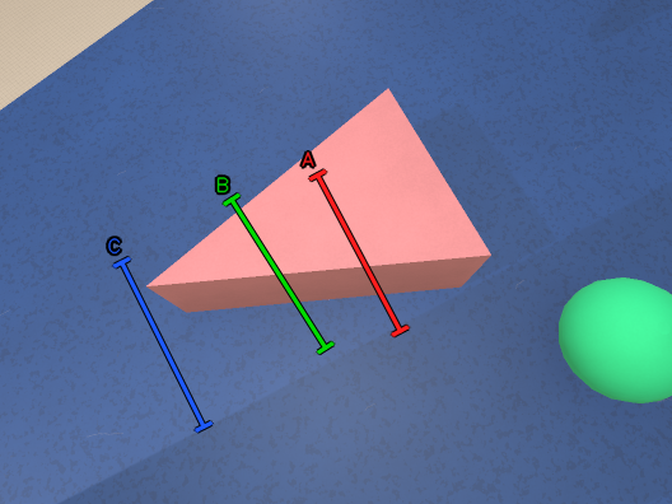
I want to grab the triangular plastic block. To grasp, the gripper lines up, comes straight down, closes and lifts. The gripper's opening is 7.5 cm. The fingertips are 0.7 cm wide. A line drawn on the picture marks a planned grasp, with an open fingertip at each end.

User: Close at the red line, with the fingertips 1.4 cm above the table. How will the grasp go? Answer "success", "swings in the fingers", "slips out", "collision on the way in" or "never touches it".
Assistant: success
